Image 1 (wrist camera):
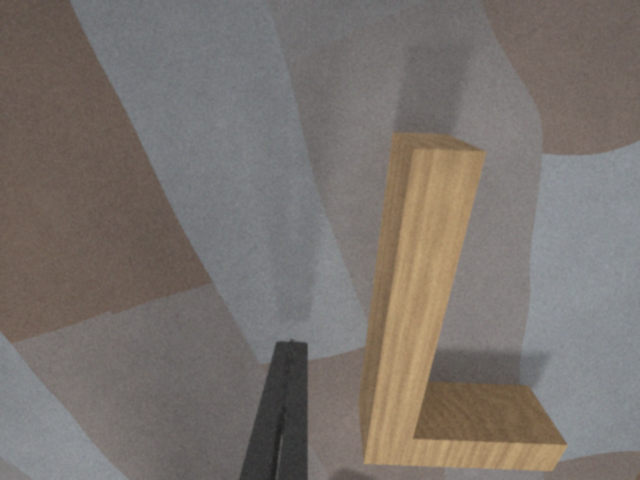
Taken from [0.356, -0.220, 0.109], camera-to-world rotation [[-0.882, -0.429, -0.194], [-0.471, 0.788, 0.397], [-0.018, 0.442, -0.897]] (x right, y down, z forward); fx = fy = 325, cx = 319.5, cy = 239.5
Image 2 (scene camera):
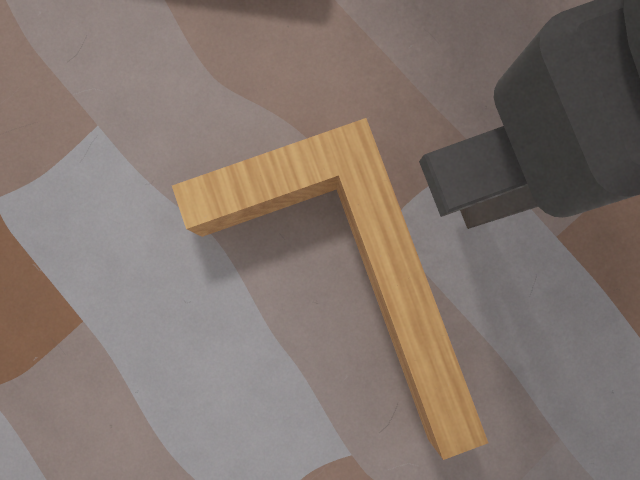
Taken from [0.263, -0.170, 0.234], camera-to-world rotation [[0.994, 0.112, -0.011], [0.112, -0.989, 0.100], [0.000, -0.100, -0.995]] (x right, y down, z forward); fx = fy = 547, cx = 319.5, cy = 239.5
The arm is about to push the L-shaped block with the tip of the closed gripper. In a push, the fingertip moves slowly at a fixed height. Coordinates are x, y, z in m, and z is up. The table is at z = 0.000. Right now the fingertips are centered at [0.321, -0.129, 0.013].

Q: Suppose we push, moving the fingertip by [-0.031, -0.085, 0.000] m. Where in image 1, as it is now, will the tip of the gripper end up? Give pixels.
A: [501, 210]

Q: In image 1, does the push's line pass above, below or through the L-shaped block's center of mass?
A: Above it

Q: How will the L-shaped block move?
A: It slides, and turns clockwise by about 25° (seen from above).
